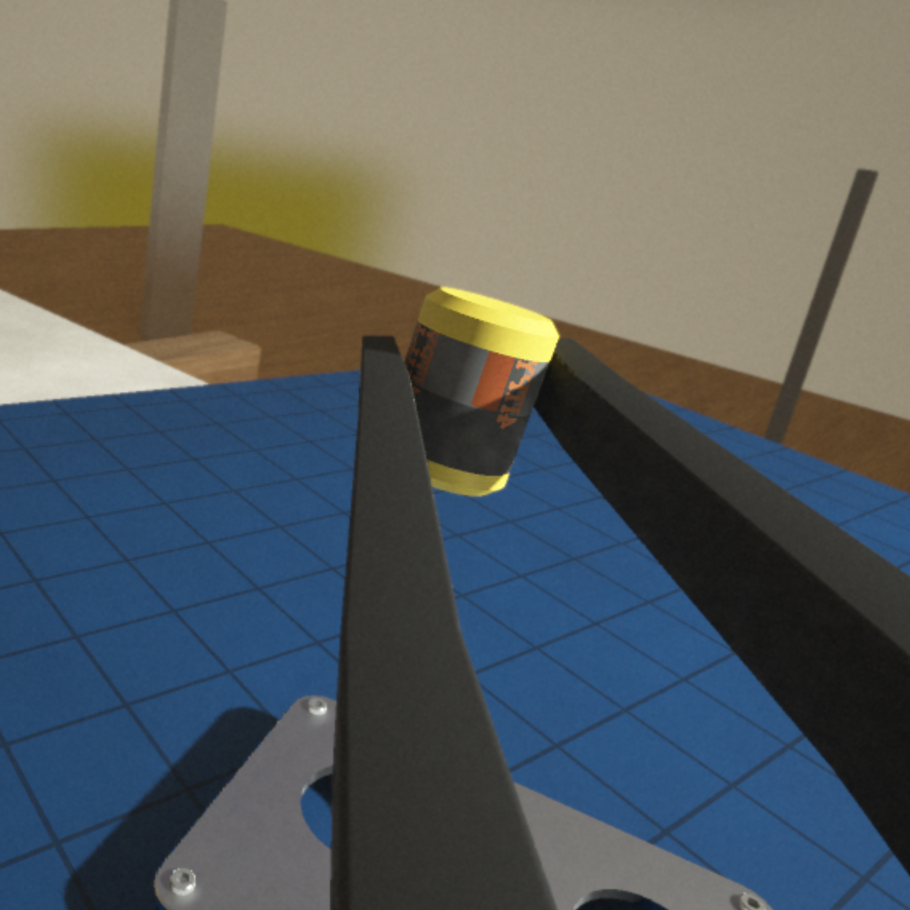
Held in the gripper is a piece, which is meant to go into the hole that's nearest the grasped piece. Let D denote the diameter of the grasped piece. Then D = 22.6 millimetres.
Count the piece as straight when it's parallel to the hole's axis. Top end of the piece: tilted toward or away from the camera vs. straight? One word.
away
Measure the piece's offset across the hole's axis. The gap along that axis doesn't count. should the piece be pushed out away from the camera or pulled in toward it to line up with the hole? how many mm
pulled in toward the camera, 1 mm
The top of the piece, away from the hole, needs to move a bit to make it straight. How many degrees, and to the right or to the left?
6.2° to the left
